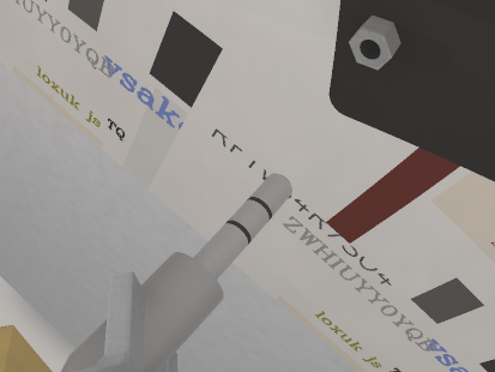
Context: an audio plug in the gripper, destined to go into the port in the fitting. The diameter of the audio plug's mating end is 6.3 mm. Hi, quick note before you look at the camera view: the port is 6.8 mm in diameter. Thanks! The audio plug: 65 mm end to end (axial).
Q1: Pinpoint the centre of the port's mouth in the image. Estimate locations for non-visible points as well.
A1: (370, 49)
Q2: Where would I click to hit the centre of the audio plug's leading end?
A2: (282, 182)
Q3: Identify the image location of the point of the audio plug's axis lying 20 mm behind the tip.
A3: (228, 243)
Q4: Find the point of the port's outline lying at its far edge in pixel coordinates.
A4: (365, 56)
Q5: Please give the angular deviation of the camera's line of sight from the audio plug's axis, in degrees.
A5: 54
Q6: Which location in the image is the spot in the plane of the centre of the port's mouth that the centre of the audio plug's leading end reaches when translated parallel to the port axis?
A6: (379, 48)
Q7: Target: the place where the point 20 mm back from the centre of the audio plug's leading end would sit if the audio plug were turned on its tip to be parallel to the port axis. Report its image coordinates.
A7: (233, 245)
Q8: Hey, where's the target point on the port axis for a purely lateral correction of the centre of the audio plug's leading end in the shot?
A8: (270, 182)
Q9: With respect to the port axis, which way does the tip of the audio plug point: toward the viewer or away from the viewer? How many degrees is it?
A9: 2 deg toward
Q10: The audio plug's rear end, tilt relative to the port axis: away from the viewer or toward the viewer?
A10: Away
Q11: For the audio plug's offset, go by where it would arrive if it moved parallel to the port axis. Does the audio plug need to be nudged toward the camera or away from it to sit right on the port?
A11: Away from it
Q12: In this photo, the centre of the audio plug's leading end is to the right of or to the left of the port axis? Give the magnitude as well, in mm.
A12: 2 mm right
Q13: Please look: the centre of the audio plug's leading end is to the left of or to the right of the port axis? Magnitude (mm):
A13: 2 mm right
